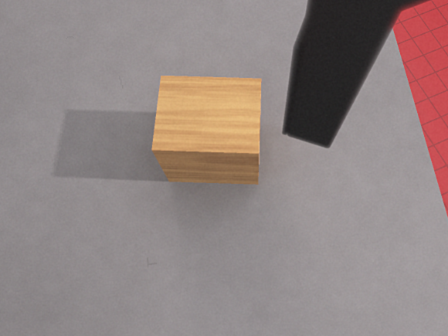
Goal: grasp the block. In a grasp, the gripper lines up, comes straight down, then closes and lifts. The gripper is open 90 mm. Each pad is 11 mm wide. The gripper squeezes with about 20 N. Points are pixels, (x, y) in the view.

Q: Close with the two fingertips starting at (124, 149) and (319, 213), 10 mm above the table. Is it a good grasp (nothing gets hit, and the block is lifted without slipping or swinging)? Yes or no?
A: No
